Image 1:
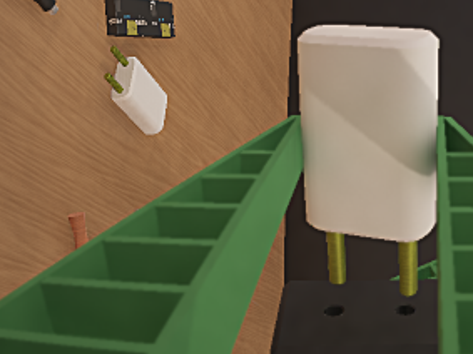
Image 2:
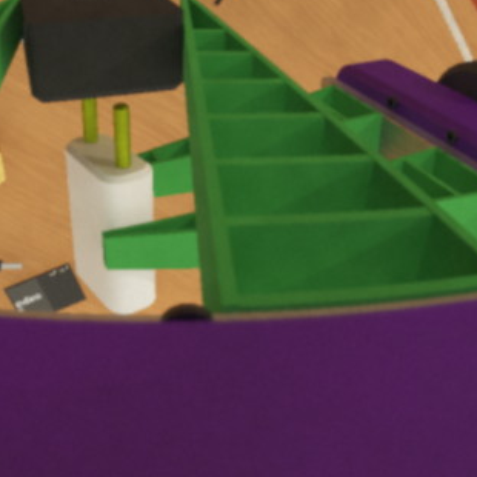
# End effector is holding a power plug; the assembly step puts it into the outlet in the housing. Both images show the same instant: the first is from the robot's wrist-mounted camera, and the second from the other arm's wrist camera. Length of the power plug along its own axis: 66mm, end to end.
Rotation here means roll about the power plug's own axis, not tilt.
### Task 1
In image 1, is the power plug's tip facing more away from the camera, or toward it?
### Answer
Away

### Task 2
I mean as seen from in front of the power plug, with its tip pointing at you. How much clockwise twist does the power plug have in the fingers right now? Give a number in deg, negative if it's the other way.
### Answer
-15

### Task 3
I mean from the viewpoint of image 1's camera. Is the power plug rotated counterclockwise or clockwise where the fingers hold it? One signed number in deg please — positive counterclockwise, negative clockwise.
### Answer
-15

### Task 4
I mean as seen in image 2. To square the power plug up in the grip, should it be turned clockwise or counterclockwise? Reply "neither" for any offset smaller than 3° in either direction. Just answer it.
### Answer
Clockwise

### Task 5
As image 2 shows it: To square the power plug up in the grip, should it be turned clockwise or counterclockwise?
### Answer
Clockwise
